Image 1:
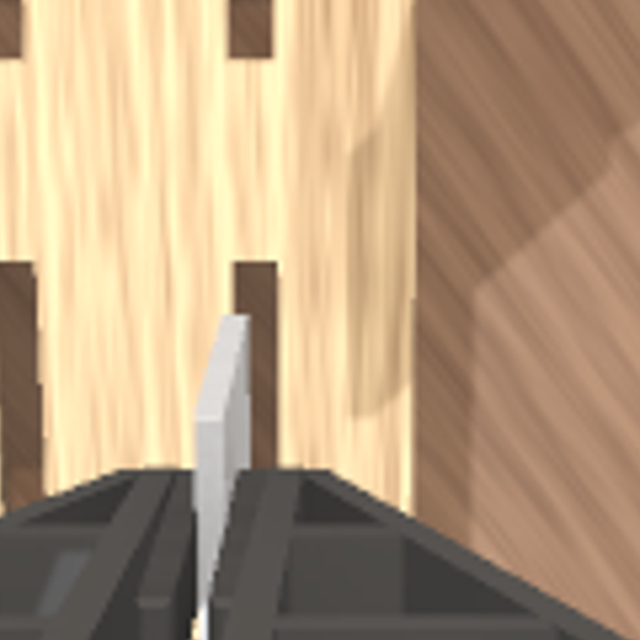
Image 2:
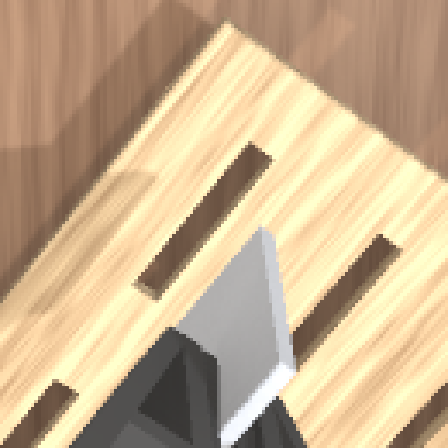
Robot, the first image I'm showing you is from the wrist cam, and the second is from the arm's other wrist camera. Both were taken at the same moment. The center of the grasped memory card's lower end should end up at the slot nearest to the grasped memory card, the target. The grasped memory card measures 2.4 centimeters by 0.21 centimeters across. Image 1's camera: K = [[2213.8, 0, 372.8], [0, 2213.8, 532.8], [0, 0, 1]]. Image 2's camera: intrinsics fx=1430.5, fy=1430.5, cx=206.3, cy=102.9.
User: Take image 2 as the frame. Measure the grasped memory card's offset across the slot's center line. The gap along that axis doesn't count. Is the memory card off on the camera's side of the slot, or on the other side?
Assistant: the other side
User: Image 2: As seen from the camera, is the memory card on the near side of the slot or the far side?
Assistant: far
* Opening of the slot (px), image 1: (257, 399)
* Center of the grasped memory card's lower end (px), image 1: (238, 452)
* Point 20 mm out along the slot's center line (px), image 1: (245, 461)
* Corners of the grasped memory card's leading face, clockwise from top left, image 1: (222, 313), (247, 313), (252, 586), (228, 586)
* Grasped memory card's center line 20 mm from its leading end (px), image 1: (223, 526)
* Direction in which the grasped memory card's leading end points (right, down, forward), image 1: [0.00, -0.31, 0.95]
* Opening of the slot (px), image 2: (202, 223)
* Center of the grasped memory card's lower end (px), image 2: (205, 302)
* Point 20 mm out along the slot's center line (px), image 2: (206, 292)
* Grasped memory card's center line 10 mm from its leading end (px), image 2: (207, 343)
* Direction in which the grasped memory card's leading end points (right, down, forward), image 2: [-0.03, -0.34, 0.94]
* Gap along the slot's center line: 20.4 mm
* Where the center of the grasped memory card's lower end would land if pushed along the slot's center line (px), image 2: (201, 230)
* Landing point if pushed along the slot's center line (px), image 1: (250, 390)
